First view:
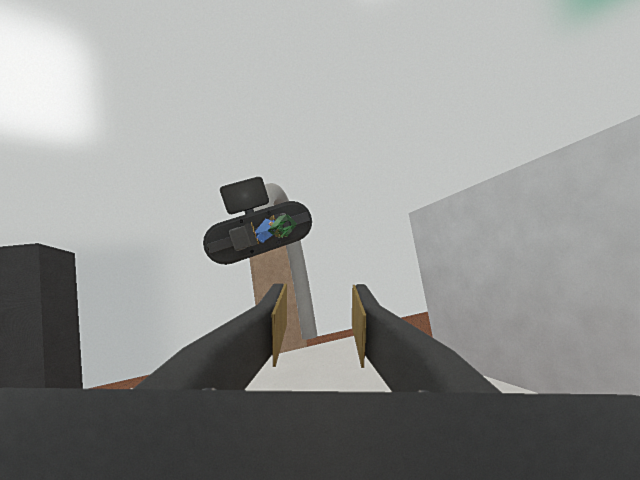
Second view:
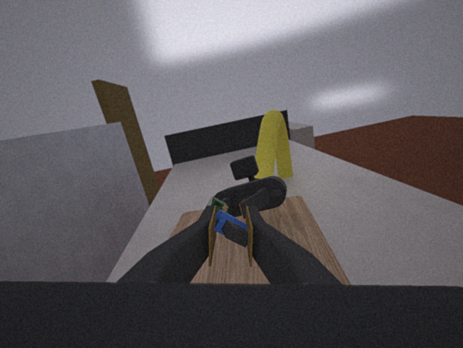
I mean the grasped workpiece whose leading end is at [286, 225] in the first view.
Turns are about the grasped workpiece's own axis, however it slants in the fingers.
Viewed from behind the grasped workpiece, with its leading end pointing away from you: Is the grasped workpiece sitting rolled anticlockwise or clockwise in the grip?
clockwise
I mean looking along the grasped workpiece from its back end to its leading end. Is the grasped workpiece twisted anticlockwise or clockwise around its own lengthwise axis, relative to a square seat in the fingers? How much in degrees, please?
clockwise, 31 degrees
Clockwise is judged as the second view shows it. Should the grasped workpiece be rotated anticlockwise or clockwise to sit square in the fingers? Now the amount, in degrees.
anticlockwise, 31 degrees
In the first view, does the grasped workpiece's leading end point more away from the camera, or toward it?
toward
